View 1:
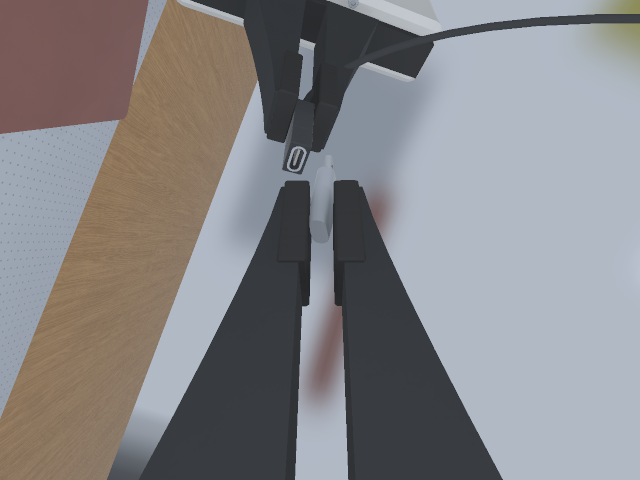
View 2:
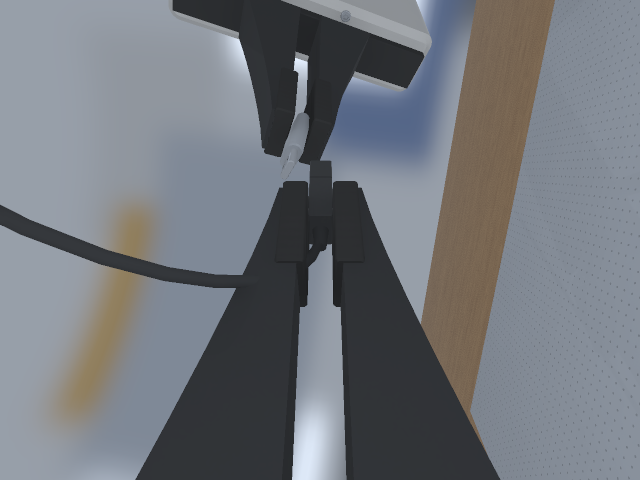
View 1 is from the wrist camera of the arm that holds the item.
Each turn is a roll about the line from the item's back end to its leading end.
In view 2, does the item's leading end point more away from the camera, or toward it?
toward

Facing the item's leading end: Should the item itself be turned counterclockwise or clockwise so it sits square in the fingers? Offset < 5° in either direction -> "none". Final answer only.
counterclockwise

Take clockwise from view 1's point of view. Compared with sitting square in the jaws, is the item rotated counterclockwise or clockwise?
counterclockwise
